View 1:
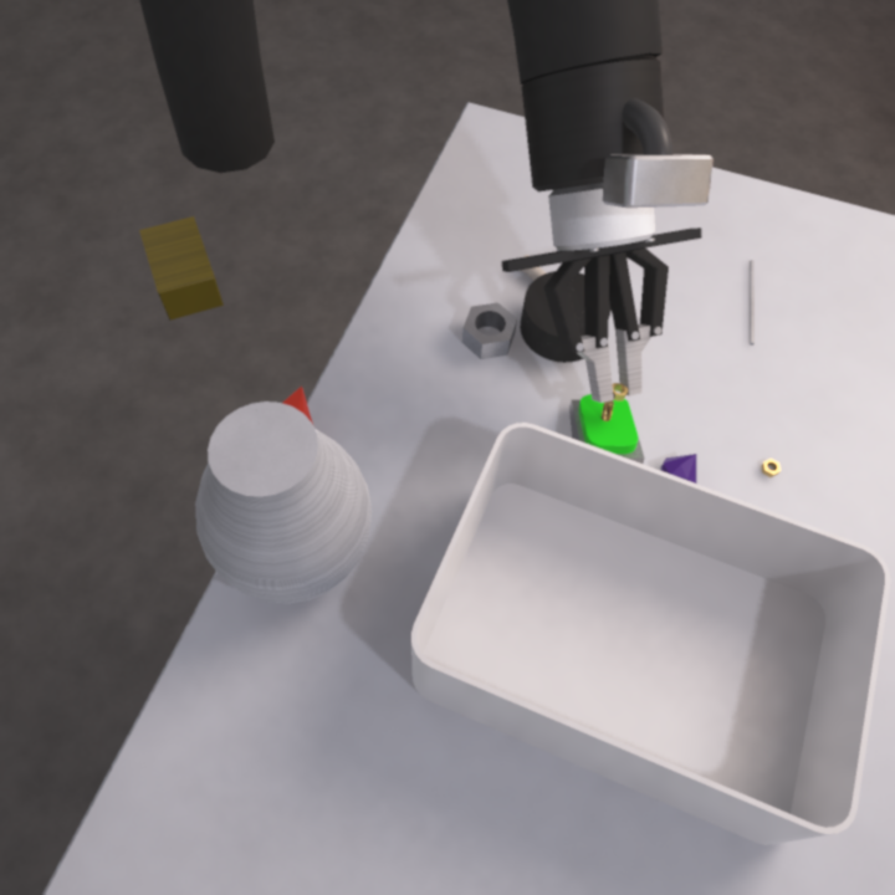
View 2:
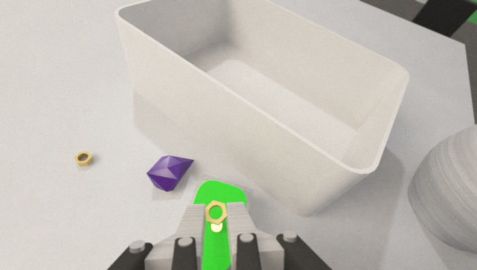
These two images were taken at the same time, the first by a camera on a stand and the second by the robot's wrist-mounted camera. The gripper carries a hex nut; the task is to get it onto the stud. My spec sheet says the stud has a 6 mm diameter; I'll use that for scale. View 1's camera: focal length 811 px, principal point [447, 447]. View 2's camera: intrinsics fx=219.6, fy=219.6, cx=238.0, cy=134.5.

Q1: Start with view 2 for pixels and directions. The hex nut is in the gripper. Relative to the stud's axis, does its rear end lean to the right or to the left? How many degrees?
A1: 3° left
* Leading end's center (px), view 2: [216, 214]

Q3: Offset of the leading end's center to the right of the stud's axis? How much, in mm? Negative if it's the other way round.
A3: 0

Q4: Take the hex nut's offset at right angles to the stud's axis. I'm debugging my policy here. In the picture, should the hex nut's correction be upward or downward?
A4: Downward
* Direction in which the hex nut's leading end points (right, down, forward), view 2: [-0.05, 0.49, 0.87]
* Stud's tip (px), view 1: [609, 401]
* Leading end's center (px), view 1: [616, 395]
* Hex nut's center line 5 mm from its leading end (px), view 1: [619, 389]

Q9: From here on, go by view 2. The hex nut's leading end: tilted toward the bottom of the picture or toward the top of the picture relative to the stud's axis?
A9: Down
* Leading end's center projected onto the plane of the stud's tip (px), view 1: [614, 407]
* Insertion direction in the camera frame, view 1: [-0.03, 0.73, 0.68]

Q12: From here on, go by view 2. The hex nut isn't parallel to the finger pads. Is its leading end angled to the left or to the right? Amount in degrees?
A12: 2° right
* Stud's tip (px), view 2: [216, 226]
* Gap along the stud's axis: 10 mm
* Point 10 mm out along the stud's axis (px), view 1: [612, 388]
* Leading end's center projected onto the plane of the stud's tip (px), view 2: [216, 214]

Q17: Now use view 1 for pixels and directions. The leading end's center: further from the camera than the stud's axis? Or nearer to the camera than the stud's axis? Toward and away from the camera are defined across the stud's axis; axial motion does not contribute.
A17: Nearer

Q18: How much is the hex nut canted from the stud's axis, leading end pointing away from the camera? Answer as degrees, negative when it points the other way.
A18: 6

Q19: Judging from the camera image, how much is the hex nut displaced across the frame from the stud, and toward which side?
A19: 3 mm toward the right

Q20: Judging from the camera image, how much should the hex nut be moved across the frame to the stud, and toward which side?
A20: 3 mm toward the left
